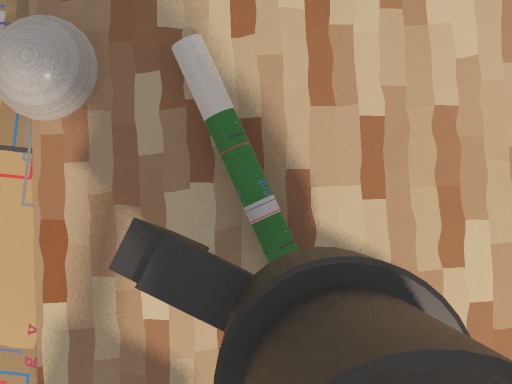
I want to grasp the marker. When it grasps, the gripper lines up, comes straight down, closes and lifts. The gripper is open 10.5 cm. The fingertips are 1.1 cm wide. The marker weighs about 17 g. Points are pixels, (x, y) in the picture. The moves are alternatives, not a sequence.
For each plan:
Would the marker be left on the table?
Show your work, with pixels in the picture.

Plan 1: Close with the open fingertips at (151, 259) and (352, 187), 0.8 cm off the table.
Way in: clear.
The fingers overlap it by 0.8 cm from their tips.
Width at the pads: 1.5 cm
Once gripped, the pads press on it head-on.
Weight: about 17 g
Center of mass: (244, 169), 2.6 cm horizontally from the middle of where it's gripped
The pads can hold that.
Answer: No.

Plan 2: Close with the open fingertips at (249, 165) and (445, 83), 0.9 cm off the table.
Way in: a finger hits the marker at (247, 175).
Answer: Yes.

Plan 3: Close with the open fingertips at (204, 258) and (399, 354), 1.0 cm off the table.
Way in: clear.
The fingers overlap it by 0.6 cm from their tips.
They meet a corner or a slope.
That's too steep for friction to hold.
Answer: Yes.
